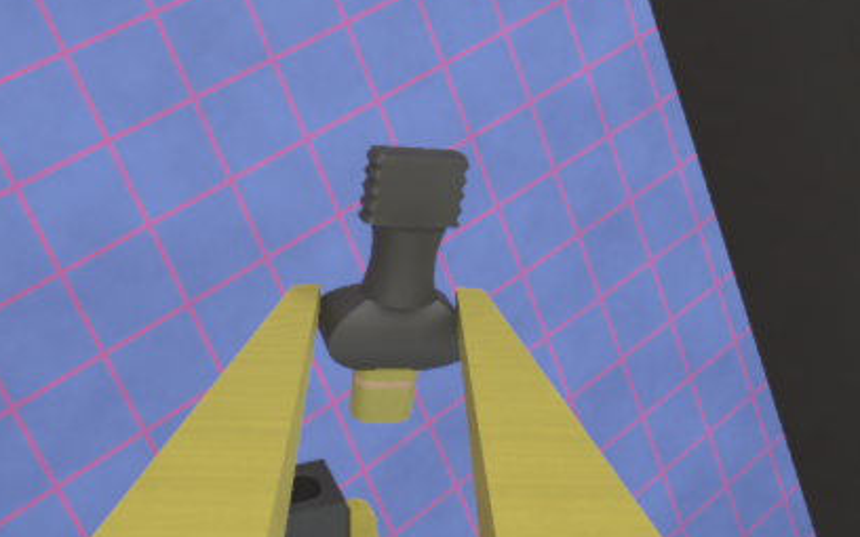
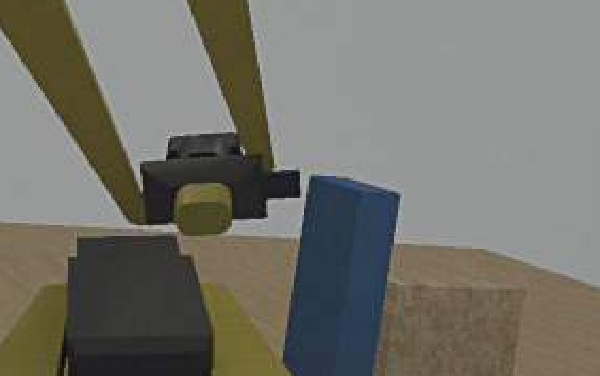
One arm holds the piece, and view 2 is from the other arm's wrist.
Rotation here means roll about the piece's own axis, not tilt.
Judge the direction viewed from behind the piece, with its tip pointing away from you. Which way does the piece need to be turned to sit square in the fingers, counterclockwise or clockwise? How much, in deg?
clockwise, 16 degrees
